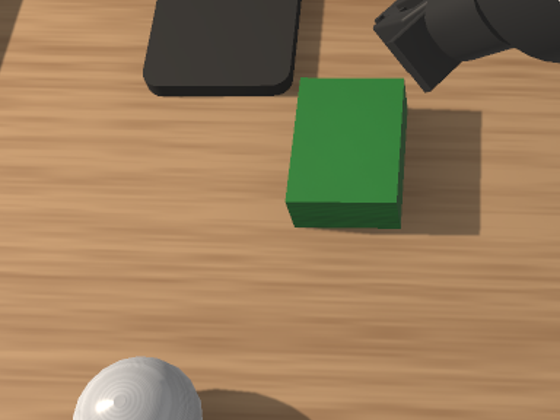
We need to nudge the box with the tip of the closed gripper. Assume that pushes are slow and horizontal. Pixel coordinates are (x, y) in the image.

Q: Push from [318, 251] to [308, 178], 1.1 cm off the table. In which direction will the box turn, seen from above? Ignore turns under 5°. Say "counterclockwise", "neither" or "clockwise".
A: clockwise
